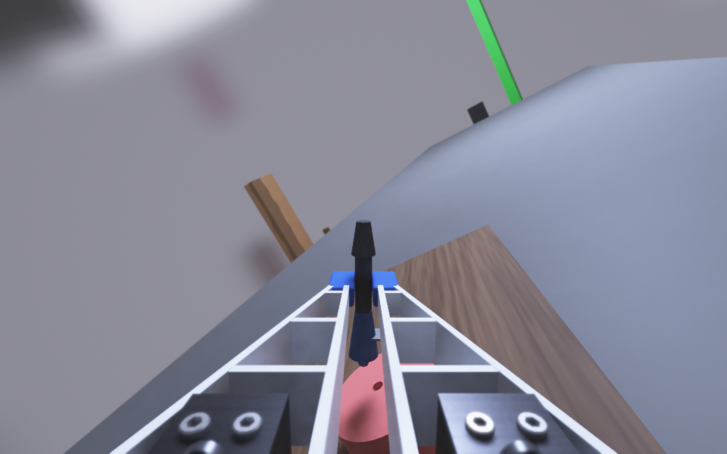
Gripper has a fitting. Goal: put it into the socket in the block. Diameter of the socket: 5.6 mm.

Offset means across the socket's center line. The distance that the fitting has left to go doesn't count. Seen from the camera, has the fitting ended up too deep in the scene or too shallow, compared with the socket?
Too deep

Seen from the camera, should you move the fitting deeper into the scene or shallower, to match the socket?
Shallower

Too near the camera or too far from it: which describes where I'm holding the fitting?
Too far from it.

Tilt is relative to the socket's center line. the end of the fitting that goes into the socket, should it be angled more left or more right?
right

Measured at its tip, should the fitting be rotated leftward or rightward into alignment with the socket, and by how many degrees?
Rightward, 27°
